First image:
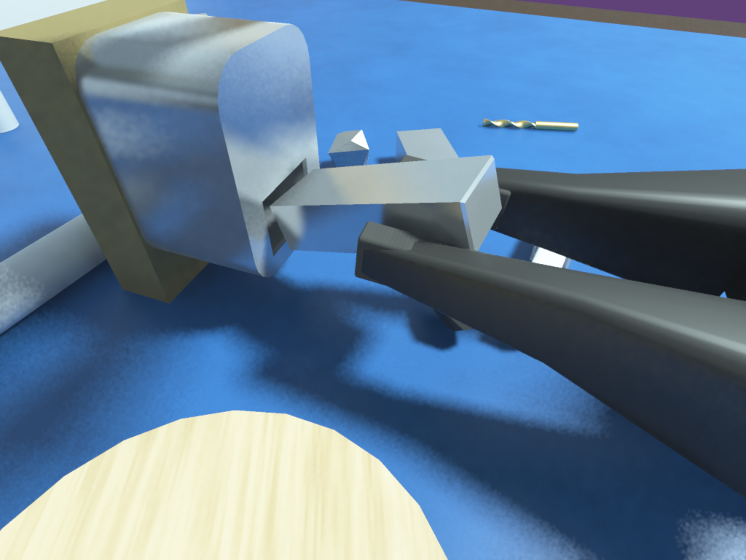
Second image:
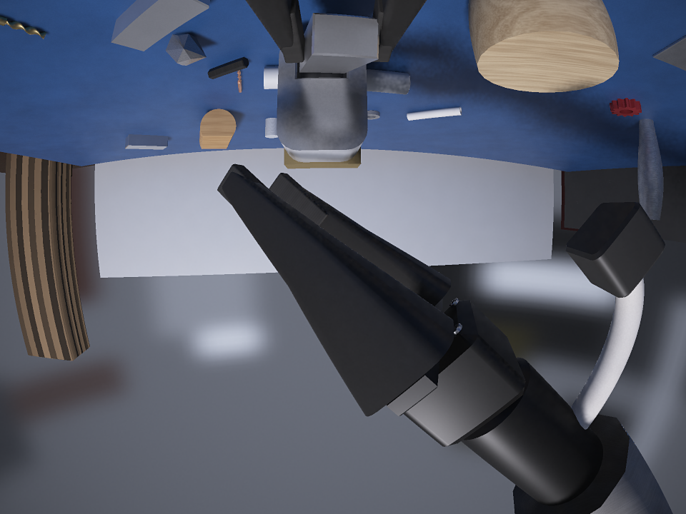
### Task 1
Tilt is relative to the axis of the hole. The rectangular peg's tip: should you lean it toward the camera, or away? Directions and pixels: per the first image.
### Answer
toward

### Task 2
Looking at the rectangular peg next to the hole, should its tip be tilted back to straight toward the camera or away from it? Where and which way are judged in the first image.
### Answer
Its tip should be tilted back toward the camera.

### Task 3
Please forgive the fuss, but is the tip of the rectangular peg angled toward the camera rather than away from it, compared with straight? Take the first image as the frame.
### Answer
No

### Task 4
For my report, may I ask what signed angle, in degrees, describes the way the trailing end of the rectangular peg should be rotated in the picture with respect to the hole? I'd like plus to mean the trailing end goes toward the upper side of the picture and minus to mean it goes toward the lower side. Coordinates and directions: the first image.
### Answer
-10°

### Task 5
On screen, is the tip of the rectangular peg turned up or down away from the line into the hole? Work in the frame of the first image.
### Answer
down

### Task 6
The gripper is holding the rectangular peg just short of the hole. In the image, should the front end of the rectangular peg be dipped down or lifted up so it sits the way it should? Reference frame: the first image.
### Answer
up
